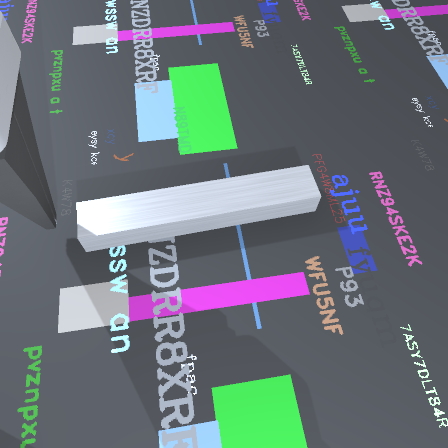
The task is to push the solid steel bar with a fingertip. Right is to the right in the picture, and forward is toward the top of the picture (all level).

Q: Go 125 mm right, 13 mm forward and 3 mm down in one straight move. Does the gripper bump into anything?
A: Yes
